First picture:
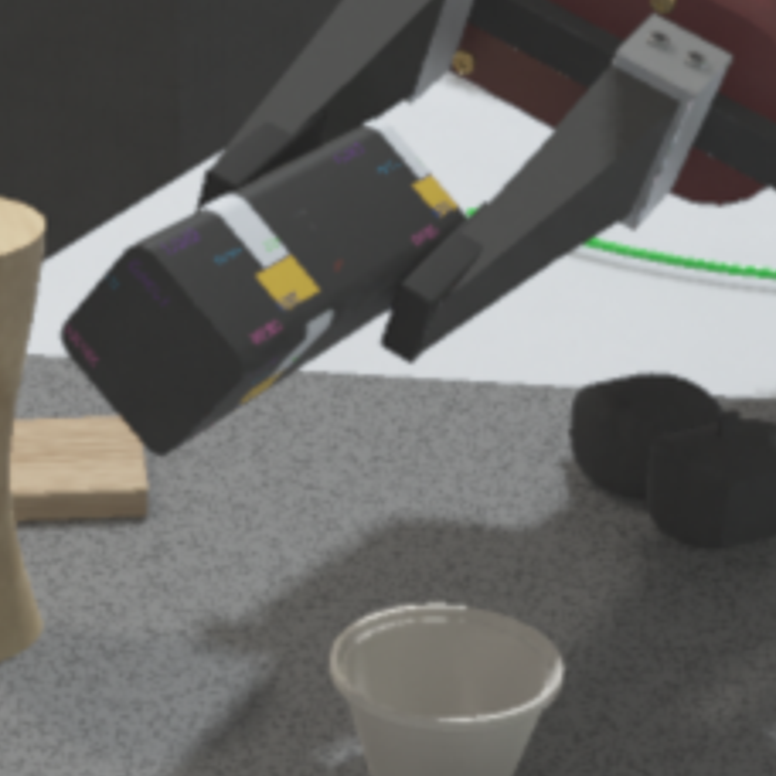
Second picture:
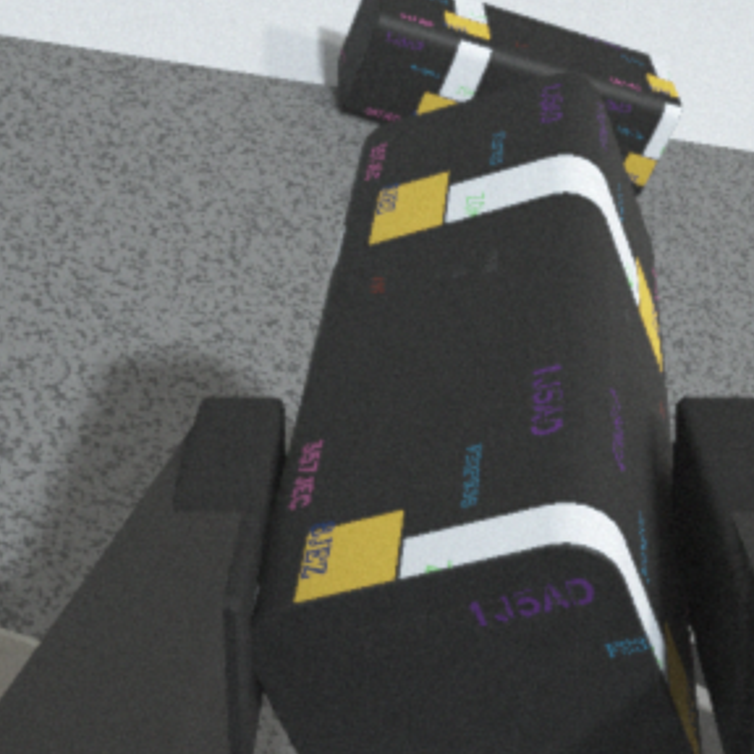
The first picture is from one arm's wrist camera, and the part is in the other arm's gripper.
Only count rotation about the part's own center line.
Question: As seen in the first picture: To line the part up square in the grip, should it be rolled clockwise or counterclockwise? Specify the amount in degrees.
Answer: 20° counterclockwise
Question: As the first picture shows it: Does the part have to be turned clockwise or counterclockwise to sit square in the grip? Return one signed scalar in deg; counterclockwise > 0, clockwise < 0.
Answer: 20
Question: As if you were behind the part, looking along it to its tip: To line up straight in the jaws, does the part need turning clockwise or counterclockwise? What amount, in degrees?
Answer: 20° clockwise
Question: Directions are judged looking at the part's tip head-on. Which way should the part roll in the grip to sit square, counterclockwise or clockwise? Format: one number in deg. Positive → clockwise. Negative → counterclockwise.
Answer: -20
